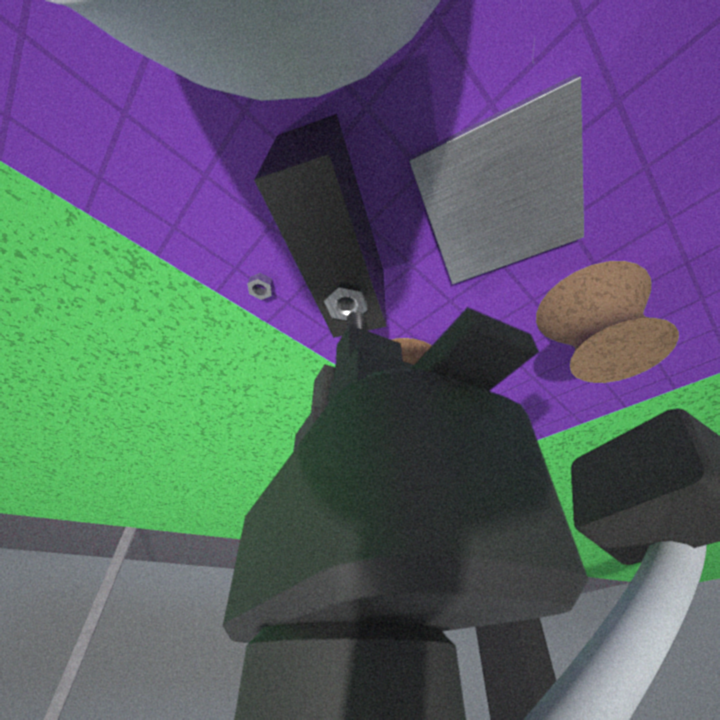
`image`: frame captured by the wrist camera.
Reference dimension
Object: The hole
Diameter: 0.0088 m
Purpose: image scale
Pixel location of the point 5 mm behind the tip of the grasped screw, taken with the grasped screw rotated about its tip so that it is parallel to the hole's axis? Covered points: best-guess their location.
(355, 324)
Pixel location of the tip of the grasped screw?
(355, 317)
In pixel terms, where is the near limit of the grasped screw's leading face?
(355, 310)
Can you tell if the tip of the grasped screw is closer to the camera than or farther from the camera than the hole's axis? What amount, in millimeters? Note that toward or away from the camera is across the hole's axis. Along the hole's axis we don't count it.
3.0 mm farther
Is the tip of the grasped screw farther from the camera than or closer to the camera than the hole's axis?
farther
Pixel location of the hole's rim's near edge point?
(346, 297)
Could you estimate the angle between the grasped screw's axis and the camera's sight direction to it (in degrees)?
41.7
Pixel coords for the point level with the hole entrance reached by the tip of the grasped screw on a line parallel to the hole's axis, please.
(355, 311)
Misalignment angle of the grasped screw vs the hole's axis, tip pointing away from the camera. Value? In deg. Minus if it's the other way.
-0.4
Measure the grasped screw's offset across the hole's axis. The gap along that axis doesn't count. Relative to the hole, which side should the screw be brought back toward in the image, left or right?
Left
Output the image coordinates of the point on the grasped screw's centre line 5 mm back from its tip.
(355, 324)
